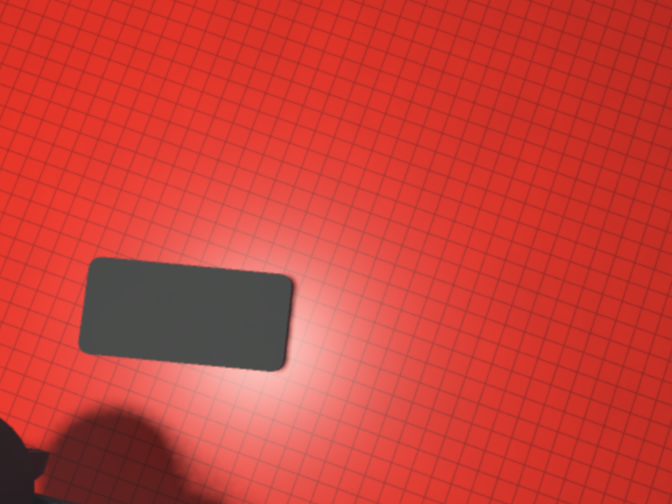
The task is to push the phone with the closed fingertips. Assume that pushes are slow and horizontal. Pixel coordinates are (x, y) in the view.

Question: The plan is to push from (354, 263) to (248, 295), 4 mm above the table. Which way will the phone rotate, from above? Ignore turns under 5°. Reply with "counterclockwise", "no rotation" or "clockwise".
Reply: no rotation
